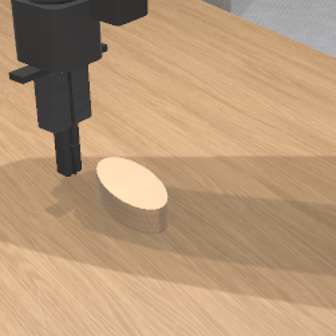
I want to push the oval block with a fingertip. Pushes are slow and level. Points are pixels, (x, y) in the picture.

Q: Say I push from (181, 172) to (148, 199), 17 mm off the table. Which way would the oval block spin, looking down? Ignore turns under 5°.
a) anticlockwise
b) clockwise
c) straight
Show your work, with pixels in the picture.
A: In the picture, it goes mostly left.
The center of mass is at (131, 194). Projected to the push's height, it's at (131, 186).
The push's line passes below the center of mass.
Pushing left, below the center of mass, turns it clockwise.
Answer: b
